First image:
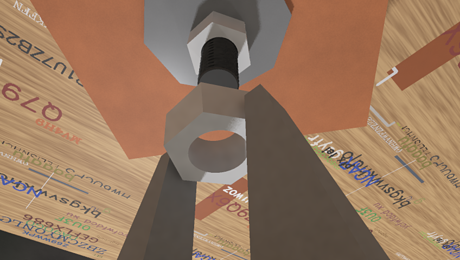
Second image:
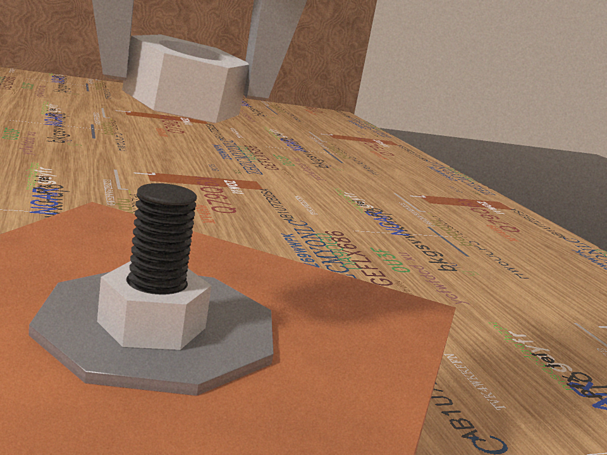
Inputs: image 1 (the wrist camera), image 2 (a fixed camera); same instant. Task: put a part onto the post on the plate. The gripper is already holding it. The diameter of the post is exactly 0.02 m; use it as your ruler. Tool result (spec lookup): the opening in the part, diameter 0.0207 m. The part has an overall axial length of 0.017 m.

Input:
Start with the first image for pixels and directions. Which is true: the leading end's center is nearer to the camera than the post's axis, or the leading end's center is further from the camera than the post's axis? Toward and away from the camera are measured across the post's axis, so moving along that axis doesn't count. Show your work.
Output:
The first image: leading end at [214, 121], post at [218, 86]
The second image: leading end at [181, 103], post at [167, 191]
Let g be the gap along the axis, d the offset away from the first image's camera, and s the offset to the right in the first image
s ≈ -0.7 mm
In the first image it looks 13.3 mm out along the axis: 0.54 g + 0.84 d = 13.3
In the second image it looks 28.1 mm out along the axis: 0.96 g - 0.22 d - 0.2 s = 28.1
Solving: g = 28.5 mm, d = -2.5 mm
Answer: Nearer
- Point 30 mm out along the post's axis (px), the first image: [216, 128]
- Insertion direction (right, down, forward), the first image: [-0.01, -0.66, 0.75]
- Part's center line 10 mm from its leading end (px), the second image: [188, 72]
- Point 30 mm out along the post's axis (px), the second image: [178, 100]
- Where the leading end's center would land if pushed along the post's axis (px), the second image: [171, 190]
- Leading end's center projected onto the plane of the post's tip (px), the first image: [216, 81]
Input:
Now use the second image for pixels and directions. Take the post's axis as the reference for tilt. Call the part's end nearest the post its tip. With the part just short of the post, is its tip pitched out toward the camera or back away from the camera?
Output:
Back away from the camera
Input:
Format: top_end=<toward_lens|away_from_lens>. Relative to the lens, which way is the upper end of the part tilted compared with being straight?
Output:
top_end=toward_lens
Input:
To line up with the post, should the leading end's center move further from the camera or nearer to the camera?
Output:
Nearer
